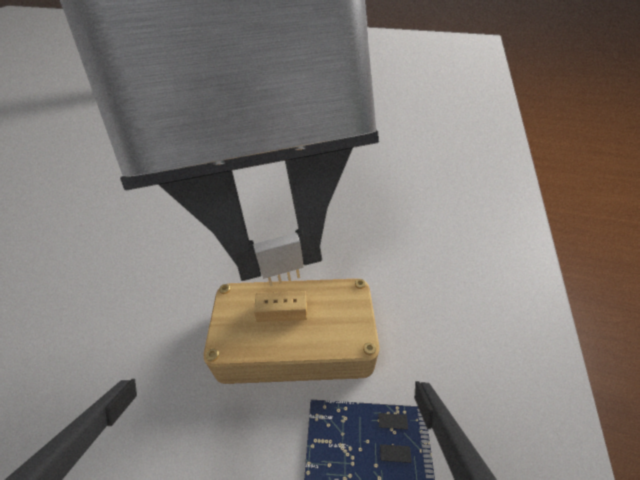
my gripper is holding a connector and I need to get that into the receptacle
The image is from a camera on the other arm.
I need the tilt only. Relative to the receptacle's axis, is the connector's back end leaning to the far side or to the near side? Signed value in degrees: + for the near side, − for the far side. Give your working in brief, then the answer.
If it were straight, the connector would be seen about 37° from end-on
It's seen about 37° from end-on
Its back end leans 37 - 37 = 0°
=> 0

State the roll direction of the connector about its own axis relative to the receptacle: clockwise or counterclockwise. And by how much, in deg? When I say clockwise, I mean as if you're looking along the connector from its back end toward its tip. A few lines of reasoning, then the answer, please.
Across its tip, its midline runs from (269, 285) to (300, 276)
Matched to the receptacle, that would run from (269, 282) to (300, 280)
So it's rolled about 15° counterclockwise
=> 15° counterclockwise

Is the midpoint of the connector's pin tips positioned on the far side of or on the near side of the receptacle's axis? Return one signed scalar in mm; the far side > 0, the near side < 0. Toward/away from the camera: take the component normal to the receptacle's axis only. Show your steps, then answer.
Tip at (285, 281), receptacle at (280, 300)
Gap along the axis ≈ 5.6 mm
Pushed straight in, it lands at (286, 287)
Its miss has a component of 12.5 px to the far side
Scale that way ≈ 1.52 px/mm
Offset = 12.5 / 1.52 = 8.2 mm
=> 8.2
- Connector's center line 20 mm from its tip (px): (279, 257)
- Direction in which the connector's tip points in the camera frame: [0.06, 0.67, 0.74]
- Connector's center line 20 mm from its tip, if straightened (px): (281, 257)
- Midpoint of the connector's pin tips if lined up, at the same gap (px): (279, 295)
